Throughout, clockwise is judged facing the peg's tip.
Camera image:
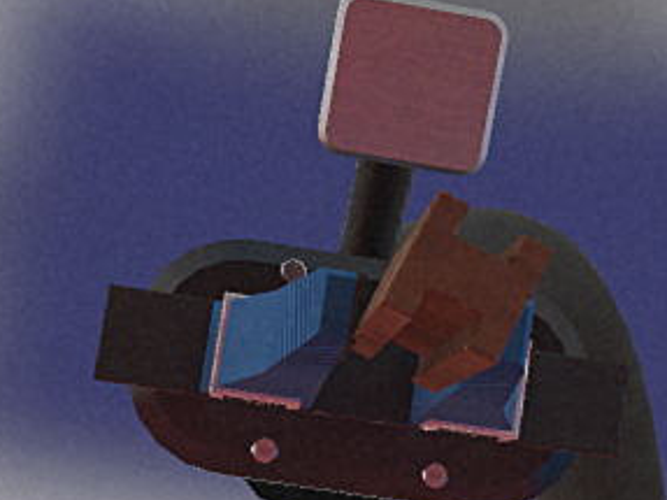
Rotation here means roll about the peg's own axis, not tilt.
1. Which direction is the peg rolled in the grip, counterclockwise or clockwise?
Clockwise

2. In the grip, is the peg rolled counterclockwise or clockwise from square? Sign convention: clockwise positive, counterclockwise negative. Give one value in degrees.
19.1

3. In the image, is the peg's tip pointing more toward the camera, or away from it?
Toward
